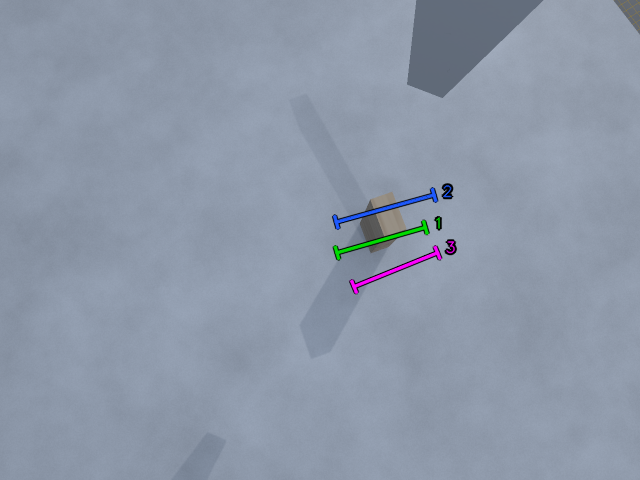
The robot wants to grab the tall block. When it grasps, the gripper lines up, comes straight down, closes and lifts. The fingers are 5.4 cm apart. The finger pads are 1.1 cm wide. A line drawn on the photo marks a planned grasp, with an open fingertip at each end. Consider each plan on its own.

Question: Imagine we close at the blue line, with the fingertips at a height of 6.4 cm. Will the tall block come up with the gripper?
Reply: Yes

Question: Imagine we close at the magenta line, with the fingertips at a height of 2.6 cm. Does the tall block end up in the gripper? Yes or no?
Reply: No
